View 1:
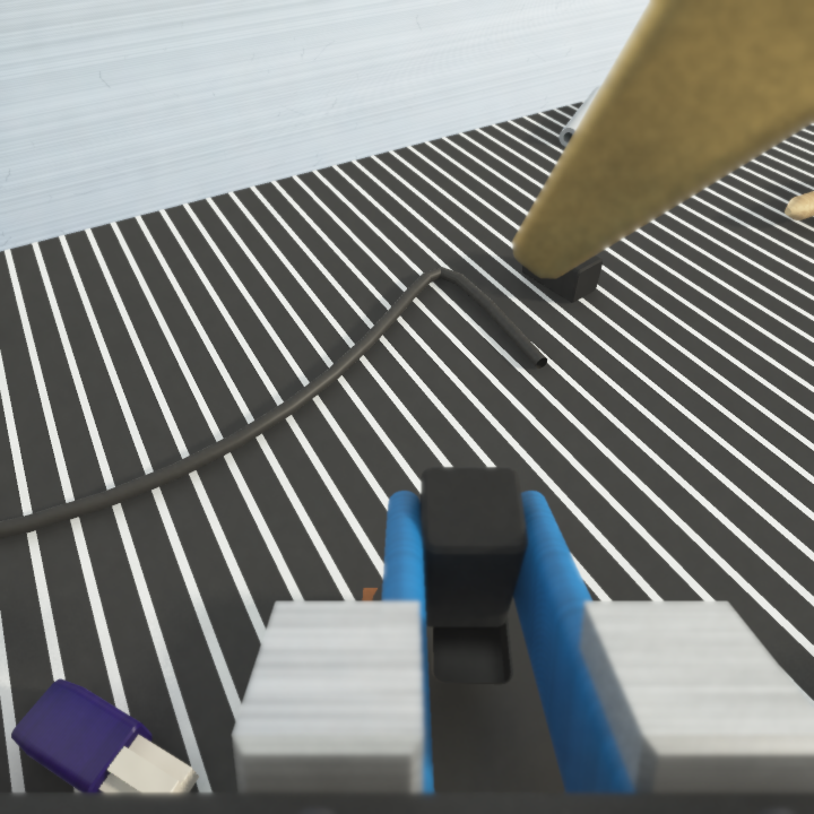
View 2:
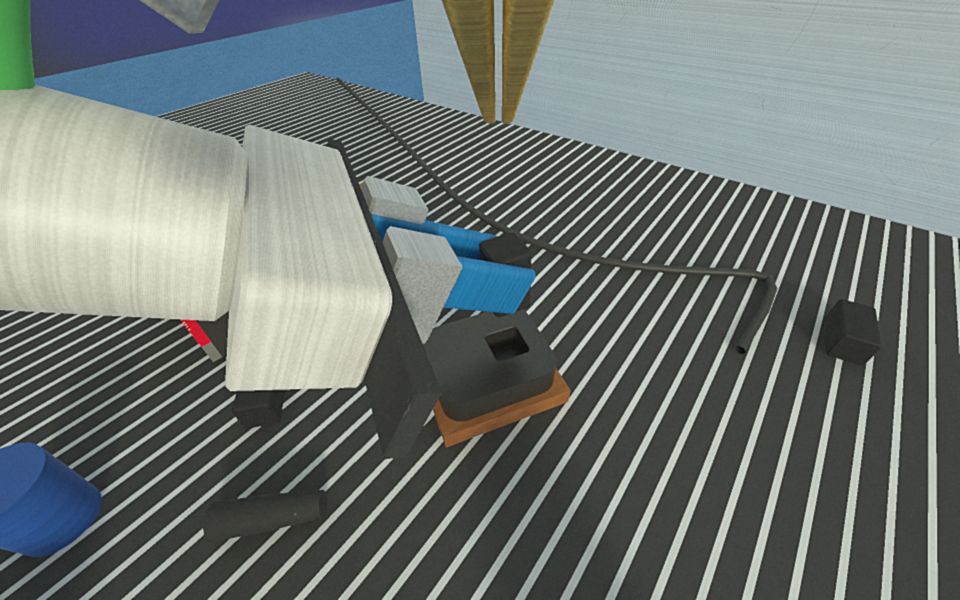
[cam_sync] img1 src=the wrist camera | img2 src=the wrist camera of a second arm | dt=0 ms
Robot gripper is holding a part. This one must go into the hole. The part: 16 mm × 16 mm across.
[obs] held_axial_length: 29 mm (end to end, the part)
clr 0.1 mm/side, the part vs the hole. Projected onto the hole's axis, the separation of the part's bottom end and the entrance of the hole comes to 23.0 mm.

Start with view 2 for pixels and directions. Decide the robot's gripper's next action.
Tilt the part's top 2° right, pivoting on its tip. Move the part 0.7 mm right and 3.4 mm to the near side. Then guide it straight in.
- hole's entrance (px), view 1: (470,643)
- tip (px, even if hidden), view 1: (461,587)
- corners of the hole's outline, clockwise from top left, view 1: (432,607), (505,608), (512,682), (433,681)
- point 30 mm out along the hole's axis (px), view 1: (481,573)
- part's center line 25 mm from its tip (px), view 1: (471,518)
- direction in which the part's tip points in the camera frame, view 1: [0.00, 0.66, 0.75]
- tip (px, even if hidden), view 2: (506,301)
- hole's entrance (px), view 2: (507,342)
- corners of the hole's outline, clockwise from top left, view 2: (483,335), (515,325), (531,350), (497,361)
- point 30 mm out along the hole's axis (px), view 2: (508,294)
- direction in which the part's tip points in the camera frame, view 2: [0.07, 0.71, 0.71]
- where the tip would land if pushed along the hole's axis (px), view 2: (505,337)
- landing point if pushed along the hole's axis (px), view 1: (455,639)
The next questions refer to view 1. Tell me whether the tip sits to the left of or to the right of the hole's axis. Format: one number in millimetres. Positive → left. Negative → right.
3.4
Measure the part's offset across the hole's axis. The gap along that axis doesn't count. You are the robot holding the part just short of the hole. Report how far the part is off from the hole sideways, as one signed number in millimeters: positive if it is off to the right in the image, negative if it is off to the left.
-3.4 mm
